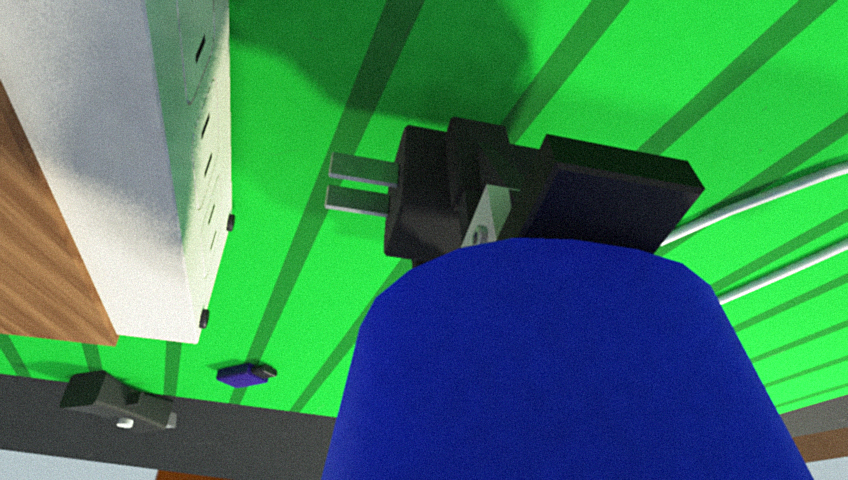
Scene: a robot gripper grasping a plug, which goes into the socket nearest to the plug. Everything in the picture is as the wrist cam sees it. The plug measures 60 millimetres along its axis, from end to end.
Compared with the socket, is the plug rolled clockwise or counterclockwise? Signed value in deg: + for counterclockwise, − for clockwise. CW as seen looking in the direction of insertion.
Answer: +3
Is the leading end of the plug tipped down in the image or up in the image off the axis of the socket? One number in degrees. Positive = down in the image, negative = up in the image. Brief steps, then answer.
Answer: Leading end at (327, 180)
20 mm back along its center line: (409, 193)
If it were straight, that would be at (408, 196)
The difference has a component of 2.8 px up in the image
At about 4.06 px/mm, that's 2.8 / 4.06 = 0.7 mm
Its tail end leans asin(0.7 / 20) = 2° that way, so its leading end points down in the image
Answer: +2
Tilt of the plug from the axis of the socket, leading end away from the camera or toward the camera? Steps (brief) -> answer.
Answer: If it were straight, the plug would be seen about 92° from end-on
It's seen about 89° from end-on
Its tail end leans 92 - 89 = 3° toward the camera, so its leading end points away from the camera
Answer: Away
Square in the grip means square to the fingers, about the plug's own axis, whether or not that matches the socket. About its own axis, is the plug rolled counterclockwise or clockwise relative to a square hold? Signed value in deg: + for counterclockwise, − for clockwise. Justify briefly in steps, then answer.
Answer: Across its leading end, its midline runs from (326, 191) to (329, 170)
Square in the fingers, that would run from (326, 189) to (329, 172)
So it's rolled about 13° counterclockwise
Answer: +13
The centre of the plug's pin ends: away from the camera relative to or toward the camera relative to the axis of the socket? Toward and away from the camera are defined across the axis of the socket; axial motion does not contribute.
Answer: Away
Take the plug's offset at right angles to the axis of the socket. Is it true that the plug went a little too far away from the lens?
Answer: Yes
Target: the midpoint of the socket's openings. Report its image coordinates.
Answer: (207, 146)
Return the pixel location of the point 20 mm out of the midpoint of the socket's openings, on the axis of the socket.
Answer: (298, 164)
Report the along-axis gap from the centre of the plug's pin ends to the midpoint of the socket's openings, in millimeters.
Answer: 27.3 mm
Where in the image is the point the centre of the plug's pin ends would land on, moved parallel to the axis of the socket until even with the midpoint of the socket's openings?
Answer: (208, 157)
